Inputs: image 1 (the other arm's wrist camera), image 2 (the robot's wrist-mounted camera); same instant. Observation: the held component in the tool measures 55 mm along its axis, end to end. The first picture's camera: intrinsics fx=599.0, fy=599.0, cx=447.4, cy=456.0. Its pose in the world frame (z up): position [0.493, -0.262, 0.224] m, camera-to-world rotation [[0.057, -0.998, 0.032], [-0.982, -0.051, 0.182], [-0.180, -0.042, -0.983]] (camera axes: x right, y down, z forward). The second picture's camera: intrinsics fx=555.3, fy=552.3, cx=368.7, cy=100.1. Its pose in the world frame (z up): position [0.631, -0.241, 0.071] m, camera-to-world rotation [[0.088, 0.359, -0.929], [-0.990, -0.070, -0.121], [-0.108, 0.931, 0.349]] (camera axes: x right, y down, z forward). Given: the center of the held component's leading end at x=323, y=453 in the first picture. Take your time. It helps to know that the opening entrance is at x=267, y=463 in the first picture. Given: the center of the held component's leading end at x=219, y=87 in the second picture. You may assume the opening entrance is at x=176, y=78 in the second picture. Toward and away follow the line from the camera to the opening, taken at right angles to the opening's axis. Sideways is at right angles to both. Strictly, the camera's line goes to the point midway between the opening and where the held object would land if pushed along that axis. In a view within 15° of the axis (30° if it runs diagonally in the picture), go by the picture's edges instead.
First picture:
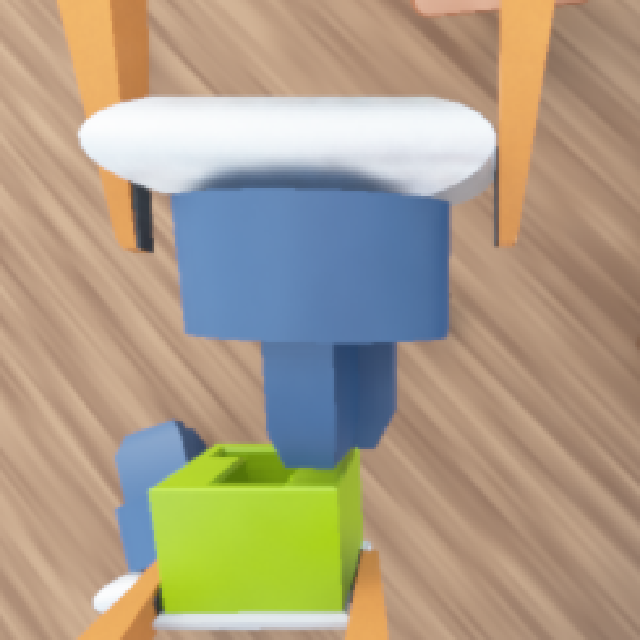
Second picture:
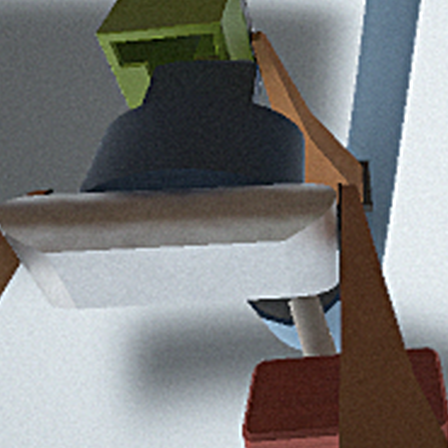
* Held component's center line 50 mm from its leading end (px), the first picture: x=310, y=147
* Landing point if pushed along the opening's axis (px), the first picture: x=324, y=466

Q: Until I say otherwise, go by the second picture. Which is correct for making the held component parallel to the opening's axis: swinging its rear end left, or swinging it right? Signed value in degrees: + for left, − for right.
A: +1.5

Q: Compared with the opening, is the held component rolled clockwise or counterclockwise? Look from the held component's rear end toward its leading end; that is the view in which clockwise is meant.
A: Clockwise

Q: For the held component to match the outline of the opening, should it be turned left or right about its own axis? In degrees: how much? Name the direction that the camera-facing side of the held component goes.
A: Left, 5.2°
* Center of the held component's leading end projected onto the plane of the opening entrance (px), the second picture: x=220, y=82
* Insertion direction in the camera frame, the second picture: [-0.05, -0.62, 0.78]
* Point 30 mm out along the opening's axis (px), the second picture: x=145, y=161
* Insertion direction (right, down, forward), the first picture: [0.00, 0.97, 0.26]

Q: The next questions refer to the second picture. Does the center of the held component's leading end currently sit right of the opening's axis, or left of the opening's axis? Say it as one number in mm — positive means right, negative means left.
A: +10.6

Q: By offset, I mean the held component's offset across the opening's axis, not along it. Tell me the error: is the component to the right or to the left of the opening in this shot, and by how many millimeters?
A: To the right, 10.6 millimeters
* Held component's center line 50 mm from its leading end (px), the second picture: x=181, y=254
